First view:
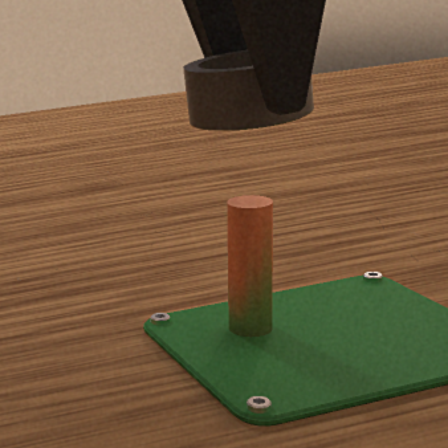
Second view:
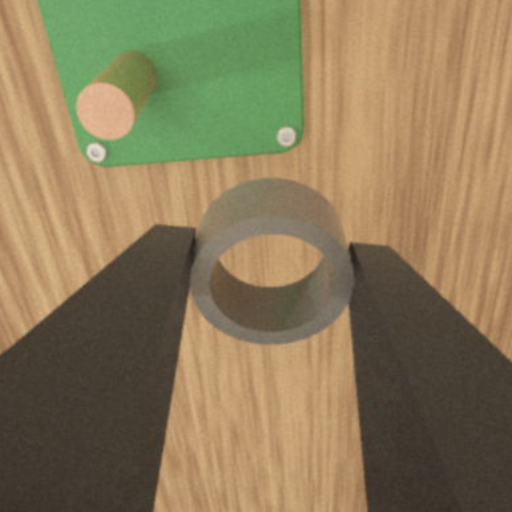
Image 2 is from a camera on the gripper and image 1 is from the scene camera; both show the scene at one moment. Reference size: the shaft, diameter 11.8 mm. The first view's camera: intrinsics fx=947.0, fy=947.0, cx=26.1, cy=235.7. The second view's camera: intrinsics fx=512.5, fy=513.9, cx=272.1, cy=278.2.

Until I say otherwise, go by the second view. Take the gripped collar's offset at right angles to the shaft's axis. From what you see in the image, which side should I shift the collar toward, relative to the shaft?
The left
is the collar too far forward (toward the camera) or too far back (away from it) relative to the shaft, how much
too far back, 4.3 mm
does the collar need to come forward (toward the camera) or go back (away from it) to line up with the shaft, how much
forward, 4.3 mm
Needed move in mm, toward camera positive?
4.3 mm
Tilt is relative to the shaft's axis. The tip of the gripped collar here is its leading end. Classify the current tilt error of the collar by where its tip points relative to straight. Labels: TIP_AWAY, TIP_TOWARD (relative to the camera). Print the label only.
TIP_TOWARD
